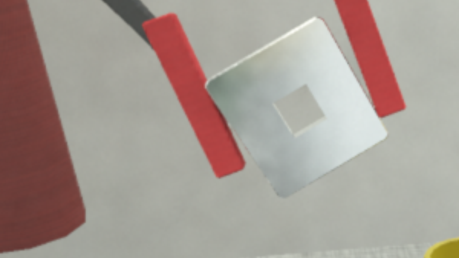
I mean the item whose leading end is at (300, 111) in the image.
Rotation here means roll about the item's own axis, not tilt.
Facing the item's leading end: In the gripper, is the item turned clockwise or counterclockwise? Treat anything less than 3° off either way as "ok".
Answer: counterclockwise
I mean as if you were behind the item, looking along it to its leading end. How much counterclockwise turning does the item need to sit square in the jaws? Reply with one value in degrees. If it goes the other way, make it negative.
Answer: +9
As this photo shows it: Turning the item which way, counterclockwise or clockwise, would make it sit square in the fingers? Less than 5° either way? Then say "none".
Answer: clockwise
